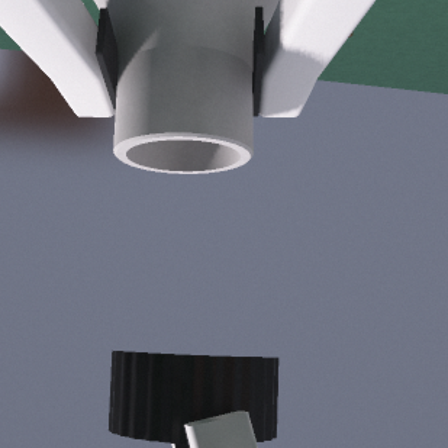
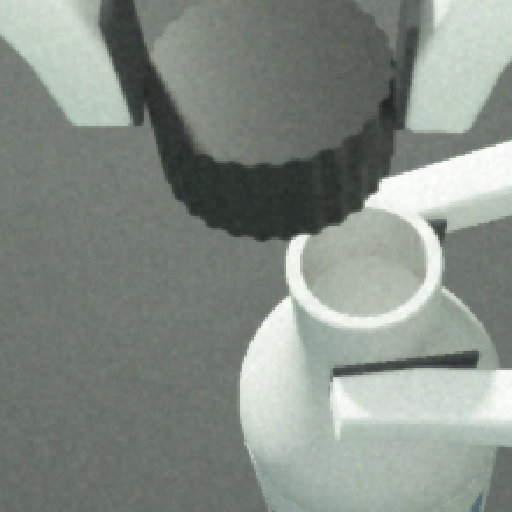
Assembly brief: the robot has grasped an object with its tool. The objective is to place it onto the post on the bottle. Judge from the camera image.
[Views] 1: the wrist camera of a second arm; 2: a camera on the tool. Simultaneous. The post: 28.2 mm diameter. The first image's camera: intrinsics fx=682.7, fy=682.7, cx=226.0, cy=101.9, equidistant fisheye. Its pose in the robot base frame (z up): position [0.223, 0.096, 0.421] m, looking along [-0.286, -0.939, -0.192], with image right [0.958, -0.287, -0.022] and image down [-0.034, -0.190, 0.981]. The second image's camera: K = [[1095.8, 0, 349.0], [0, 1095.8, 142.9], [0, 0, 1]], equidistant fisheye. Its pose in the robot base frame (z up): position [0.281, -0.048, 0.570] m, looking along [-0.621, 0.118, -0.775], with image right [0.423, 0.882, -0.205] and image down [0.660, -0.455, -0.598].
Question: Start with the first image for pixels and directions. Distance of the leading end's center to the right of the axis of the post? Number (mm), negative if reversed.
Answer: 3

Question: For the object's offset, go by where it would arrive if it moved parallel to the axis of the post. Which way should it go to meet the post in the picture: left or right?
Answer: Left

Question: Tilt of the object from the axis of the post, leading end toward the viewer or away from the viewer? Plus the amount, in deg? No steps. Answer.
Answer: 1° away

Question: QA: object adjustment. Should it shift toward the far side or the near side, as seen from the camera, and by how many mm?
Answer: Near side, 12 mm

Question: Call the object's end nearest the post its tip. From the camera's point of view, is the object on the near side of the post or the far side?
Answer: The far side.

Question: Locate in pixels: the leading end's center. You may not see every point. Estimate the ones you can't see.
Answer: (195, 355)

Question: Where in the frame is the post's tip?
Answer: (183, 156)

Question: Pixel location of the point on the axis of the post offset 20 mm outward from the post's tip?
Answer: (181, 255)

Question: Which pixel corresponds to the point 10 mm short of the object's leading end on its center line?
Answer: (193, 402)

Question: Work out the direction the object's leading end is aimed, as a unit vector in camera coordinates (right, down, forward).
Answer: [0.03, -0.93, 0.36]

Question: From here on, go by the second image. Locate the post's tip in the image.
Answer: (364, 260)

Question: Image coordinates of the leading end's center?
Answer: (277, 145)

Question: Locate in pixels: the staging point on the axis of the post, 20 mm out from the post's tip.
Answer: (360, 196)

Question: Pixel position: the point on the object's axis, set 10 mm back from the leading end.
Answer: (271, 100)

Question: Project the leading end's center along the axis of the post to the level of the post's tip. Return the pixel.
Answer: (298, 281)

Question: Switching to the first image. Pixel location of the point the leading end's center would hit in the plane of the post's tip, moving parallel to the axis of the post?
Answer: (197, 172)

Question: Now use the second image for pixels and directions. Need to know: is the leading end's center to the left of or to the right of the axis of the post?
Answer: left

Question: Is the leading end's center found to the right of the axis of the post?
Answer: no

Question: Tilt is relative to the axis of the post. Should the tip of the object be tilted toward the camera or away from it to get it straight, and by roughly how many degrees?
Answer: Away from the camera, 2°
